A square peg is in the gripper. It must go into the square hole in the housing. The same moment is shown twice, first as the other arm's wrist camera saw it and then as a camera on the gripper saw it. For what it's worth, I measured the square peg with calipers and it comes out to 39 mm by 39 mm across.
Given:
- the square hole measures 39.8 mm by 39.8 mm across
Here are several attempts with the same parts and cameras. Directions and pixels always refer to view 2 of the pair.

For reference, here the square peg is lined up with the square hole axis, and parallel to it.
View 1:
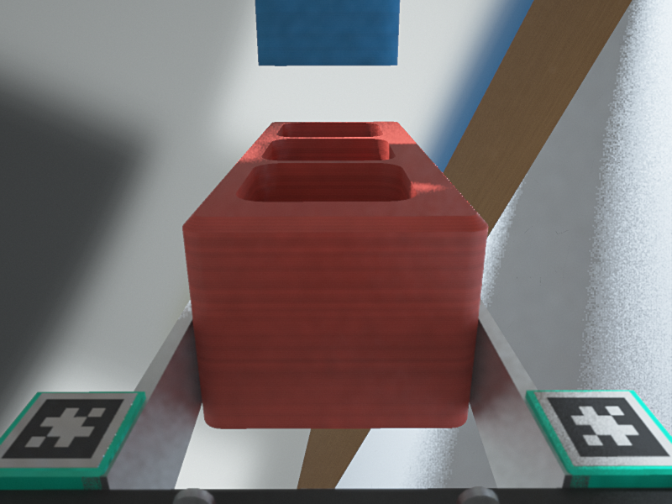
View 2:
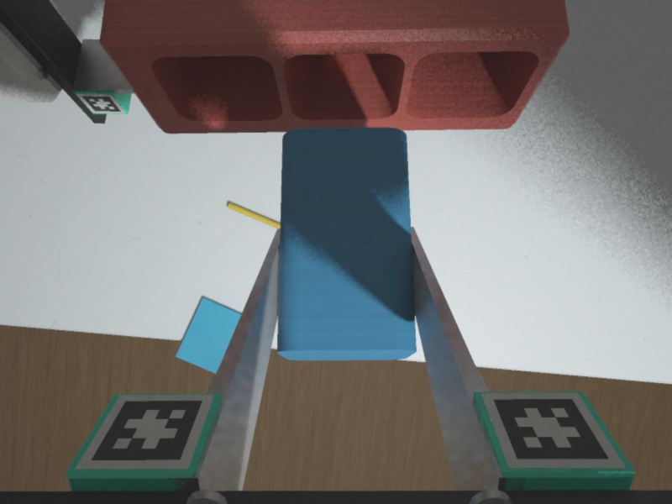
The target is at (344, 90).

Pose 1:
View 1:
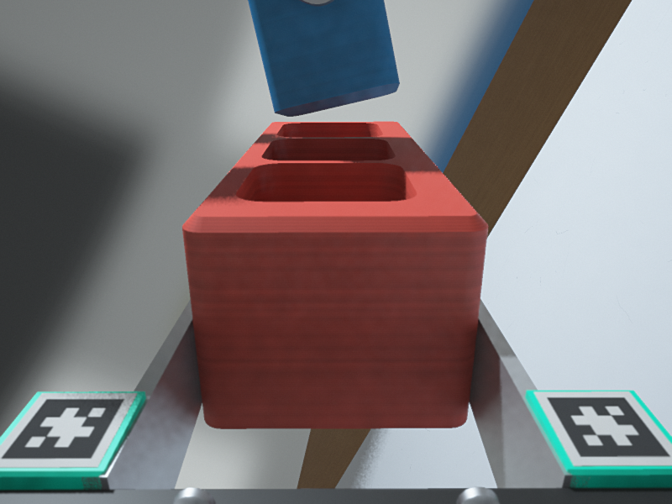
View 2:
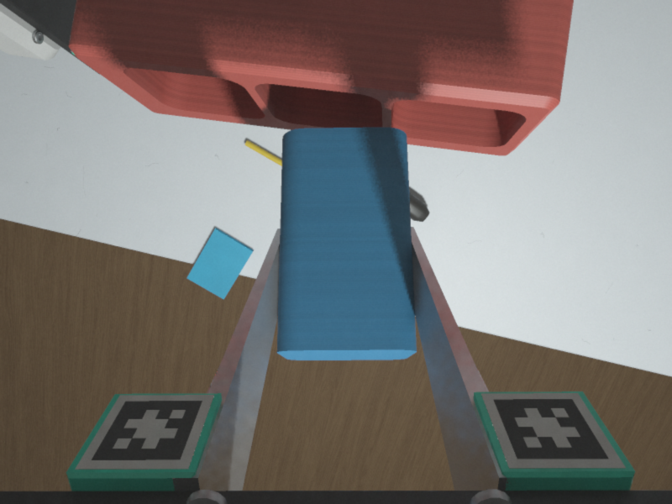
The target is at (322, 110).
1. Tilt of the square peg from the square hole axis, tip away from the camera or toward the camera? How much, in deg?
13.8° away

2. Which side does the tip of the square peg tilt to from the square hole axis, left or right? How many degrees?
8.0° left

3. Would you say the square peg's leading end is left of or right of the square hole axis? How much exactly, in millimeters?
10 mm right

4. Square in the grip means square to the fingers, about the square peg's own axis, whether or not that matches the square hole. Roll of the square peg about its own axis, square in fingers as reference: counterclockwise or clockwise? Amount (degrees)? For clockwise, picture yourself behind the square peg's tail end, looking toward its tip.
0.0°
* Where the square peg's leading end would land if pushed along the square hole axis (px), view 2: (350, 117)

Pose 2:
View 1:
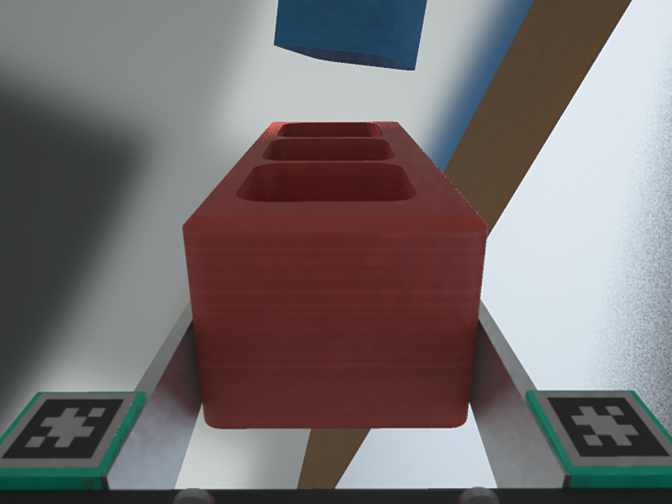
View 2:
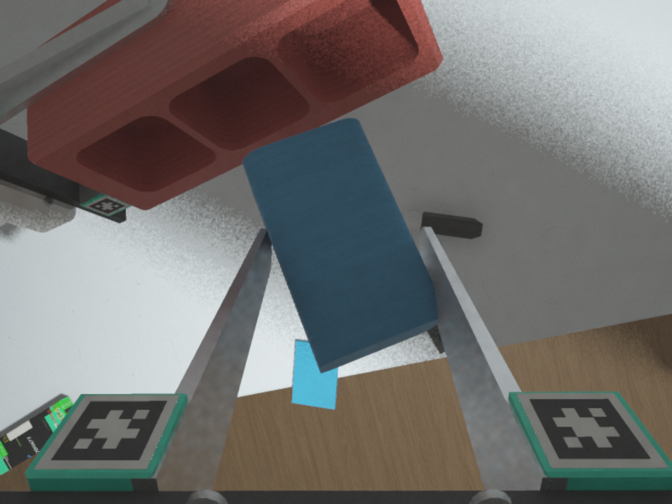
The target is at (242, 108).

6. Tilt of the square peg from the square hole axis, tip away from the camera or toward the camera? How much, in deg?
5.4° toward

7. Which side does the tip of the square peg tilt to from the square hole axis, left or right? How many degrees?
8.4° left

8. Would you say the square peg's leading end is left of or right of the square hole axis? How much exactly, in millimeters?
16 mm right

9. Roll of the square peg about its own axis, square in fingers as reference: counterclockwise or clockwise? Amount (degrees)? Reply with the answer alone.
2.7° clockwise
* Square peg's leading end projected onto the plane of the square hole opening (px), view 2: (288, 98)

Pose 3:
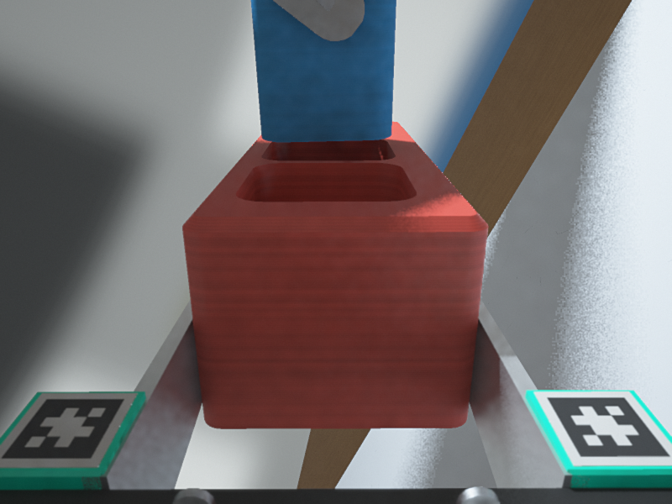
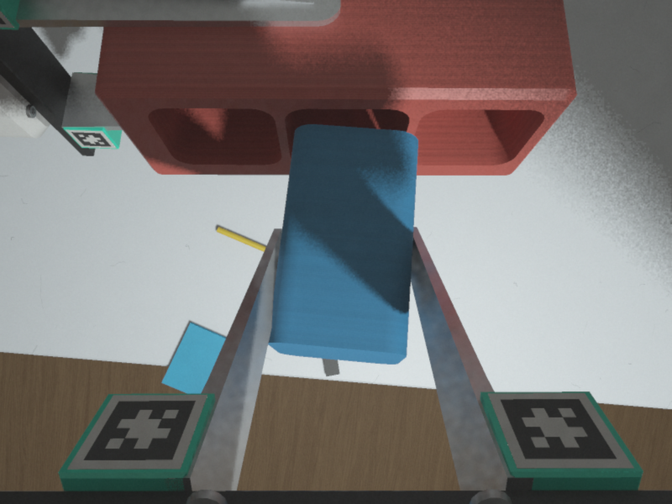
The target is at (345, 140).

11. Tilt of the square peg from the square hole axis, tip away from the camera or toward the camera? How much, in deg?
0.9° away

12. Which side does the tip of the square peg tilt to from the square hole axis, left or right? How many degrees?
5.6° right

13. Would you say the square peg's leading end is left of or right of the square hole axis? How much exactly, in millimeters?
3 mm right

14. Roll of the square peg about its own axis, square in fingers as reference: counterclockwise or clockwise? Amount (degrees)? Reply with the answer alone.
0.0°
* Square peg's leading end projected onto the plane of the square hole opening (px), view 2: (355, 138)

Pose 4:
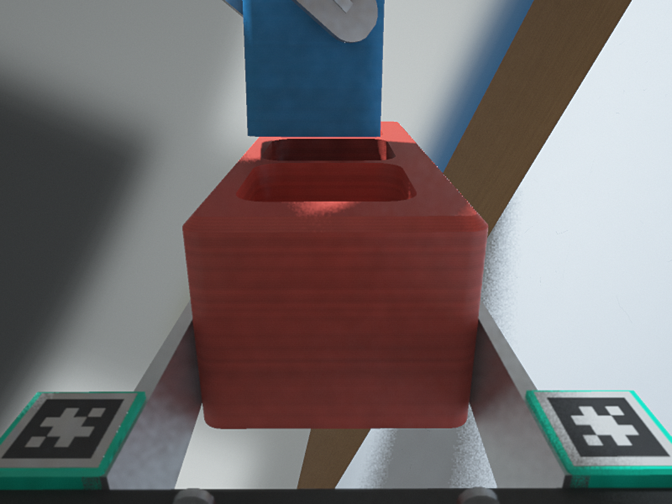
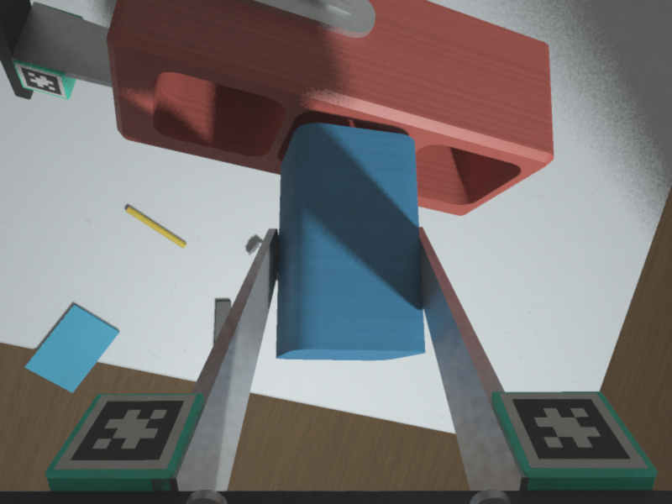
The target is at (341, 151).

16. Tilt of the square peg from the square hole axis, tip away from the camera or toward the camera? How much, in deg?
2.3° toward

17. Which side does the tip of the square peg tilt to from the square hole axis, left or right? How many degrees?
5.4° left

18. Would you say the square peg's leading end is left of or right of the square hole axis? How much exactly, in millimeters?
1 mm right

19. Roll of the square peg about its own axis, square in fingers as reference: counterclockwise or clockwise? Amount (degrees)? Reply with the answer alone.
16.7° clockwise
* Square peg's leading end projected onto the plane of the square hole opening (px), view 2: (345, 144)
